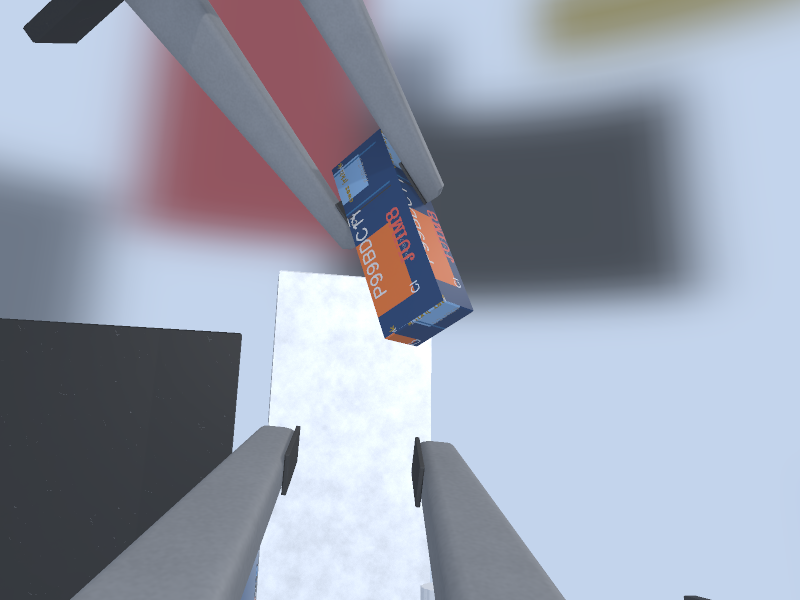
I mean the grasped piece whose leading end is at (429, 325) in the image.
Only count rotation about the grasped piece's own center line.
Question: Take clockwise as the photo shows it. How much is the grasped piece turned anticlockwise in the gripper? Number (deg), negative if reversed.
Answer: 9
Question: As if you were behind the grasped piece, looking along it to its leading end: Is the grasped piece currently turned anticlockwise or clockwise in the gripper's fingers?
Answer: clockwise
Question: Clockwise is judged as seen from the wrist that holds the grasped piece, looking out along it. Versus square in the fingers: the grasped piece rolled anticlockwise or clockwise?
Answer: clockwise
